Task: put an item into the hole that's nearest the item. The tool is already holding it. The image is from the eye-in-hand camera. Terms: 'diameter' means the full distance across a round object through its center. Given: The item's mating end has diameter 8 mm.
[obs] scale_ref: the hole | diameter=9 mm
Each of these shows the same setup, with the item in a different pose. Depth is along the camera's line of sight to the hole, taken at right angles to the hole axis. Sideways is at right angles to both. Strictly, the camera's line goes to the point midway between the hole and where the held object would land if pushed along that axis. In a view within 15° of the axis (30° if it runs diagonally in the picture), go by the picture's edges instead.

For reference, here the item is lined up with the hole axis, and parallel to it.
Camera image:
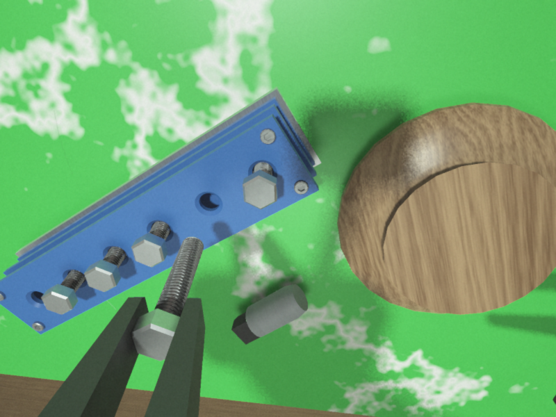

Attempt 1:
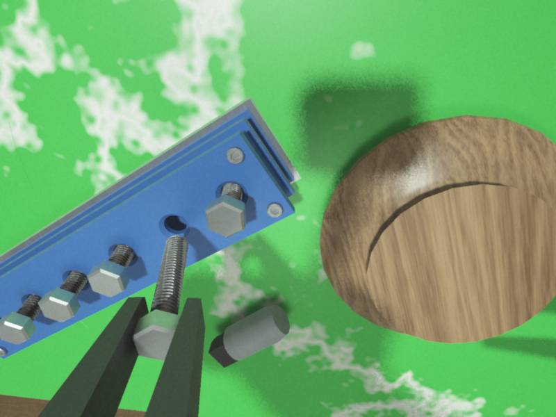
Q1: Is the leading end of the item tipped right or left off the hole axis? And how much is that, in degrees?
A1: 7 degrees left
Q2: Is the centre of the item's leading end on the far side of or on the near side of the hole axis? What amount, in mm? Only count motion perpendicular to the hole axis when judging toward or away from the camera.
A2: 3 mm to the near side
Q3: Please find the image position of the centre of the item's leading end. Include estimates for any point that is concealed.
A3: (177, 243)
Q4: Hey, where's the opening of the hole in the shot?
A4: (174, 227)
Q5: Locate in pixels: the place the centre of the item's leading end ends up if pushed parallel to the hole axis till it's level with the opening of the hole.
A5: (185, 224)
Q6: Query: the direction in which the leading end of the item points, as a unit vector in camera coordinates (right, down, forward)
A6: [-0.11, -0.53, 0.84]
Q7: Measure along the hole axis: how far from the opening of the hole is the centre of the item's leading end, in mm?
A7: 12 mm

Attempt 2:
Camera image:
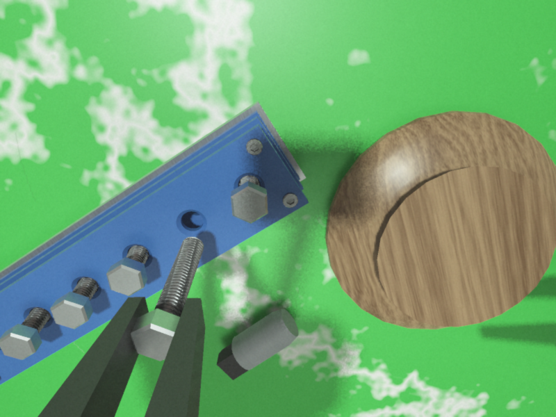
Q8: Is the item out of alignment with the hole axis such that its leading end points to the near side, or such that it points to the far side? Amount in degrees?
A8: 7 degrees to the near side
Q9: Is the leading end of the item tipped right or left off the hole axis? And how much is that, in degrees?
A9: 4 degrees right
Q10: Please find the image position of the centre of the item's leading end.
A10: (193, 245)
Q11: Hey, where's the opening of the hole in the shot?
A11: (191, 223)
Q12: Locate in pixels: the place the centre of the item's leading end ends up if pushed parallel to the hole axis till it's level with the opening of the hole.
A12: (198, 224)
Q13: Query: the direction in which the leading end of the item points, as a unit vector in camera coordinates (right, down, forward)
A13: [0.03, -0.51, 0.86]
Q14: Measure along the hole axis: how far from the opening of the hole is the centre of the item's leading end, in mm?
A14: 16 mm

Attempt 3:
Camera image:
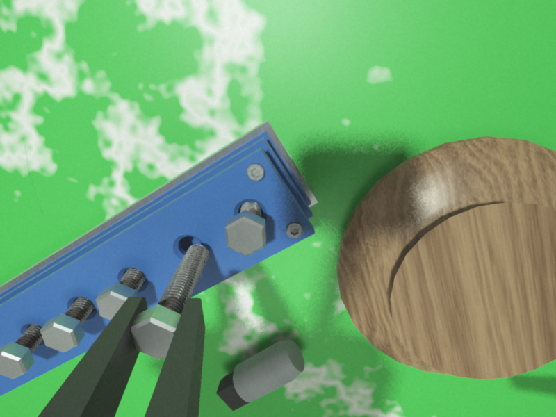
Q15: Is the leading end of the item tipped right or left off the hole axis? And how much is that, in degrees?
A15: 2 degrees right
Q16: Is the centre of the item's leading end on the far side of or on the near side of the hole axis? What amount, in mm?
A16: 2 mm to the near side
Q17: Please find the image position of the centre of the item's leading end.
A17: (198, 252)
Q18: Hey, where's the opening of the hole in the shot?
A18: (188, 248)
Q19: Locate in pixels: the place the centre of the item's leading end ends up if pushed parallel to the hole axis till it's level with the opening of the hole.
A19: (200, 247)
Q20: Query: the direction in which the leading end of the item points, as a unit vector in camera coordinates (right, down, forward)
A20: [0.06, -0.41, 0.91]
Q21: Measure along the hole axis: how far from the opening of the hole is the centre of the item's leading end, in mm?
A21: 4 mm

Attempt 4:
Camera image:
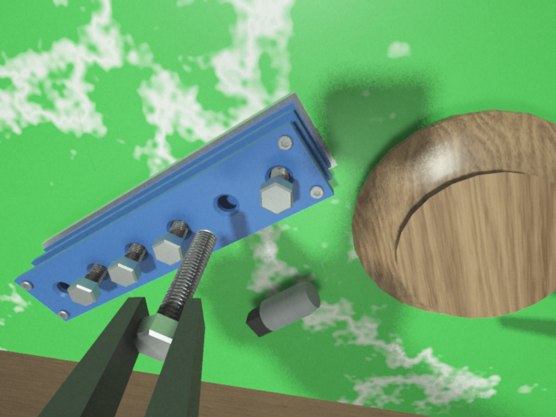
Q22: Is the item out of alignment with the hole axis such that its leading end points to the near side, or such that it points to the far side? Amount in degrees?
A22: 6 degrees to the near side
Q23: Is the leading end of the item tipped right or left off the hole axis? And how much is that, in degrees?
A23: 3 degrees right
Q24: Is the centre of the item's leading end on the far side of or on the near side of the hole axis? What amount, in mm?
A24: 8 mm to the near side
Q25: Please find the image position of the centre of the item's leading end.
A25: (206, 237)
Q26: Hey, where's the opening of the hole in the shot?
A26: (226, 205)
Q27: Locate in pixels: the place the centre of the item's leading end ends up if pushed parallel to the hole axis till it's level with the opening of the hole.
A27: (224, 189)
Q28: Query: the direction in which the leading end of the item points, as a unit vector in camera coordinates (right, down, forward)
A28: [0.16, -0.60, 0.78]
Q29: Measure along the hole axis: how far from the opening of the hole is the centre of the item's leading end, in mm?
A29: 34 mm
